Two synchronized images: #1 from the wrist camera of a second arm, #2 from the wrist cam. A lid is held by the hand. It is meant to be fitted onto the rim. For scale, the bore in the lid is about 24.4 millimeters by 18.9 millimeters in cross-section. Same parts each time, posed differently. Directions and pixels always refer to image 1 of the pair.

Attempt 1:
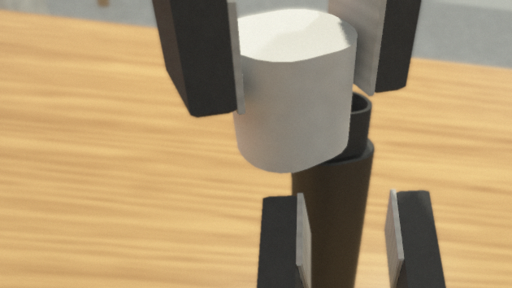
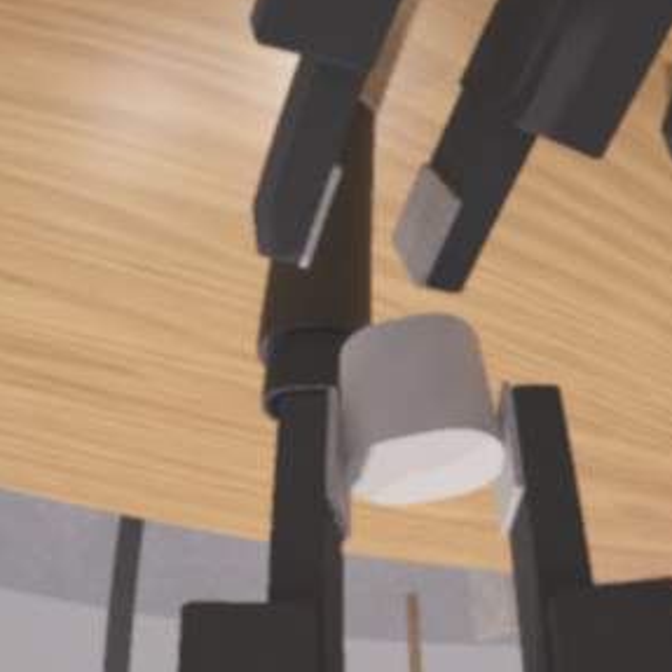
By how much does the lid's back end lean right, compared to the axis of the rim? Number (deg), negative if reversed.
-1
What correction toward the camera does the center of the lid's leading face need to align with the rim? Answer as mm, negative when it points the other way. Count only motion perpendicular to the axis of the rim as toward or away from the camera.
-30.2
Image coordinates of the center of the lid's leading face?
(294, 140)

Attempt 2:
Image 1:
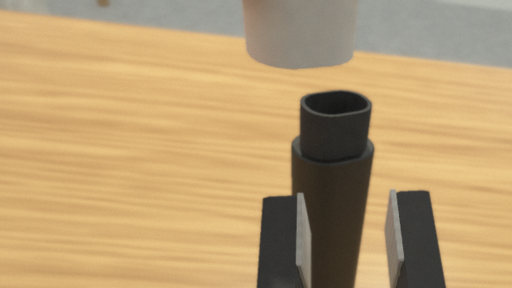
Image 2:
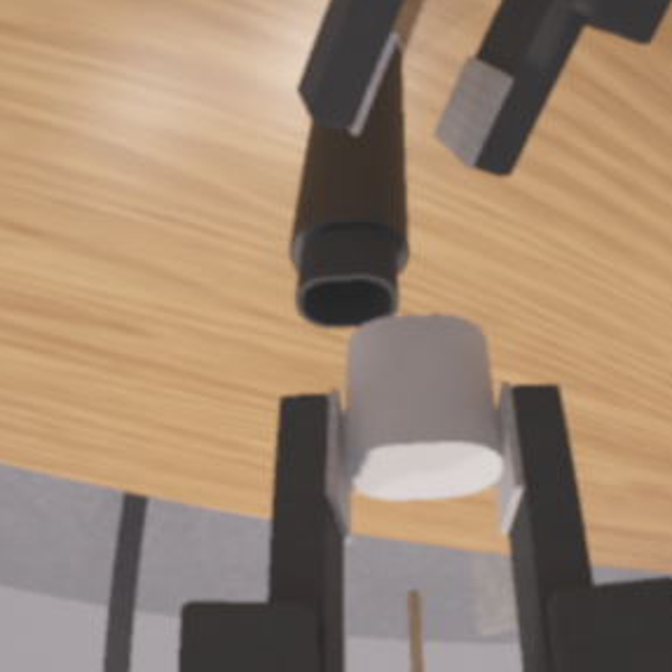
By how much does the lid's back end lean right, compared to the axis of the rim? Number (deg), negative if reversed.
0
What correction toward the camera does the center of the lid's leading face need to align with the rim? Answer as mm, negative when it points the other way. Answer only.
-11.7
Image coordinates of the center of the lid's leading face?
(301, 52)

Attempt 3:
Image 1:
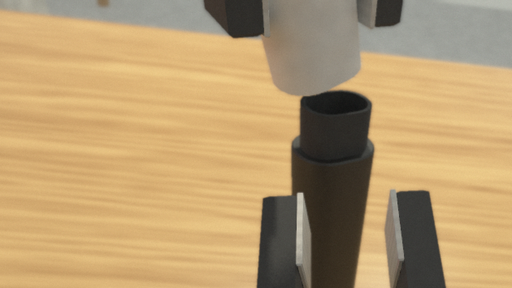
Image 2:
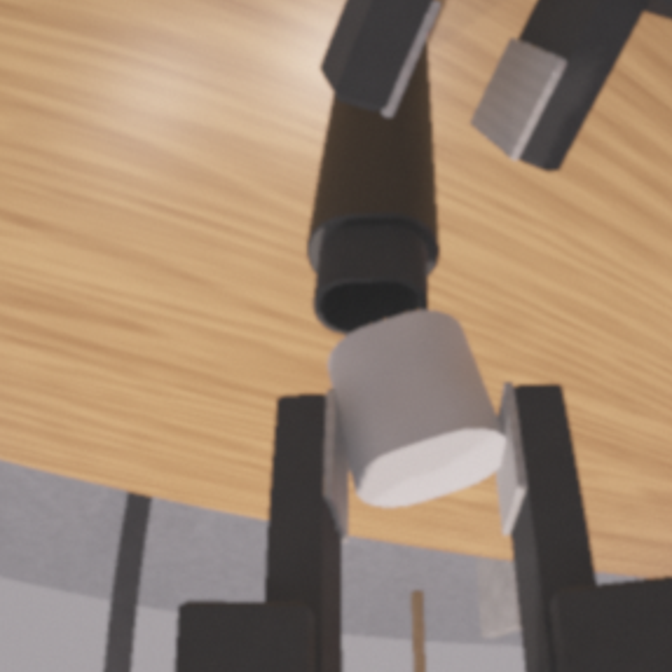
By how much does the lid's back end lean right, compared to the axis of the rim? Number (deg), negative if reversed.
-11
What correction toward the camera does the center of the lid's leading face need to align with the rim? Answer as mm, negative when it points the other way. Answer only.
1.3
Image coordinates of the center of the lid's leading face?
(317, 72)

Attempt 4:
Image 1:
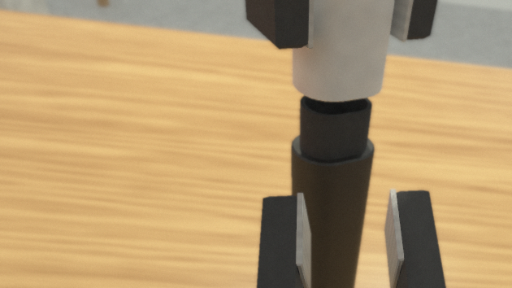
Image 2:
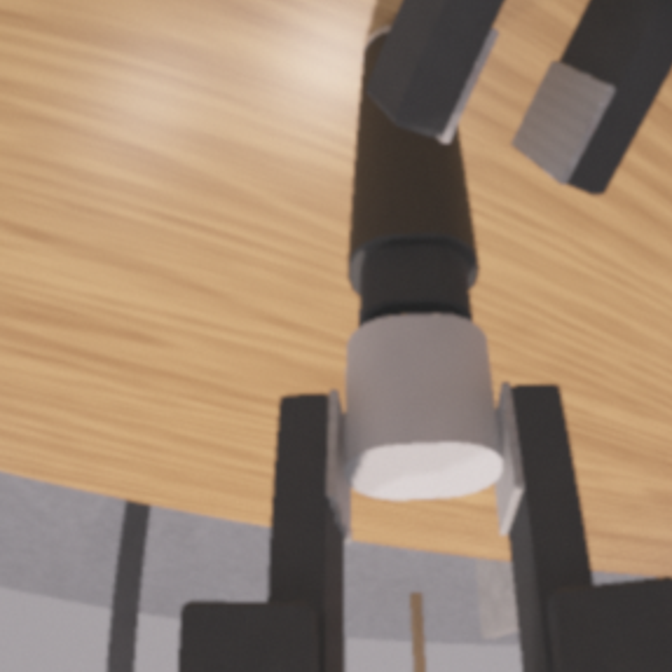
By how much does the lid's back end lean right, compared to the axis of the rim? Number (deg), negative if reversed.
0
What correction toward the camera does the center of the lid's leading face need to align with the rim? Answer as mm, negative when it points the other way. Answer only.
0.0
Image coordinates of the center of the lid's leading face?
(337, 85)

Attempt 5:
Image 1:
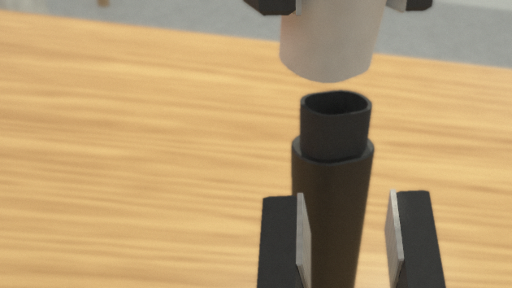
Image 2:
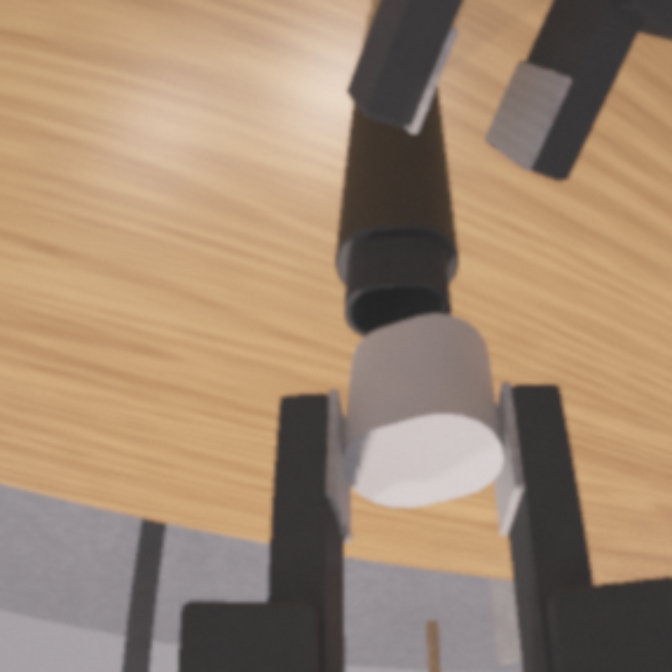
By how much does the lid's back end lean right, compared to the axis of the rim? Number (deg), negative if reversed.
6
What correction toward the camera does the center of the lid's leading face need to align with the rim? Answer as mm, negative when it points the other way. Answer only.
-1.8
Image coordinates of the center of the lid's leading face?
(325, 59)

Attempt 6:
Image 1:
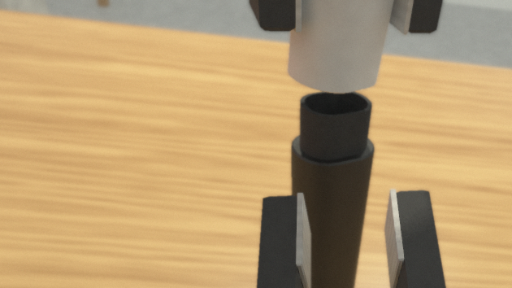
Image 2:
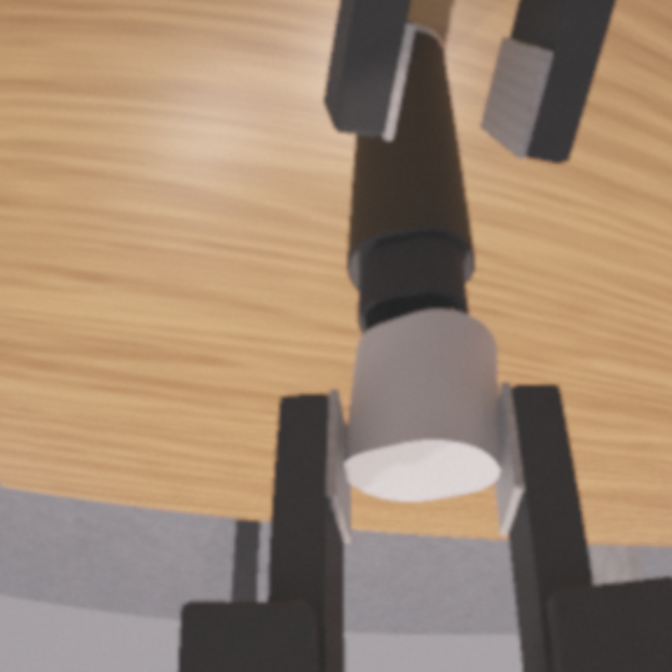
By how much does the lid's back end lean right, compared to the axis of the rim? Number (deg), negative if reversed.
5
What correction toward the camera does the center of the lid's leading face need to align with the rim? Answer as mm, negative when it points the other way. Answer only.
-2.2
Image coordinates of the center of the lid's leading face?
(333, 76)
